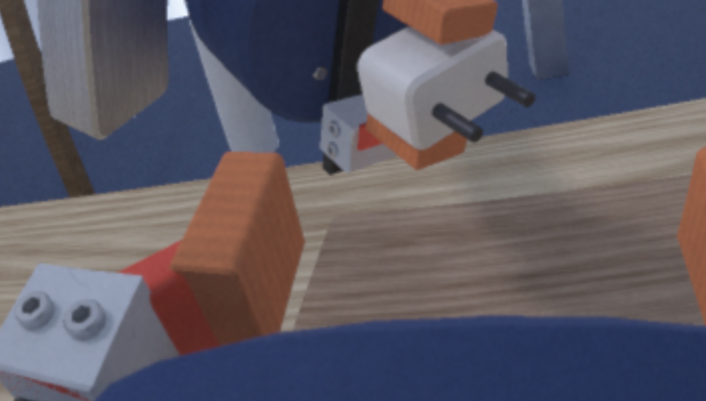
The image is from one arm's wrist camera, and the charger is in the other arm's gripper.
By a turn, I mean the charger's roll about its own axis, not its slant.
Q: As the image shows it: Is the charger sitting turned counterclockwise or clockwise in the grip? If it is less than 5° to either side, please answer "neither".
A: counterclockwise
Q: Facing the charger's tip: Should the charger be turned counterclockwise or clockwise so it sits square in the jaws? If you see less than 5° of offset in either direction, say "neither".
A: clockwise
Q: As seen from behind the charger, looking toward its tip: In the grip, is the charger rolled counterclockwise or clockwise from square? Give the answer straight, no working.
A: clockwise
